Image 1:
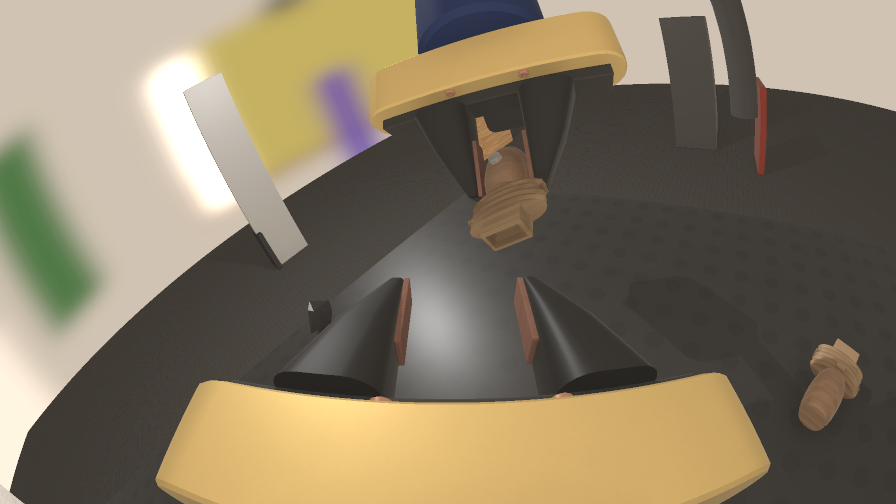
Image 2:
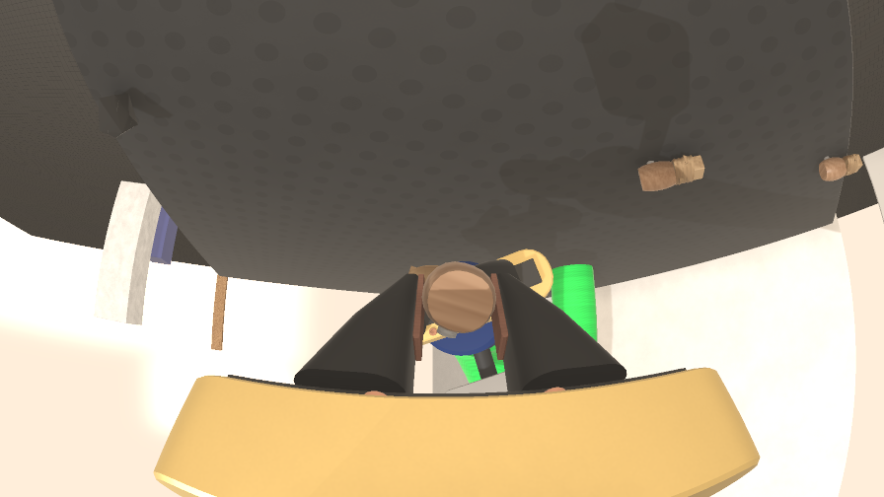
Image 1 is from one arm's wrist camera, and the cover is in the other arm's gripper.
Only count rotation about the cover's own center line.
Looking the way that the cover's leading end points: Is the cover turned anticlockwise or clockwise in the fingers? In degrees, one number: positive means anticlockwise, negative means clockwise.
-18

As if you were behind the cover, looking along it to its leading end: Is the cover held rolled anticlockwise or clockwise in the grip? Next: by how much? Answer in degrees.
Clockwise, 18°

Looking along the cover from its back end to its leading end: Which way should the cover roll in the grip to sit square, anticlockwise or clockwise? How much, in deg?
Anticlockwise, 18°
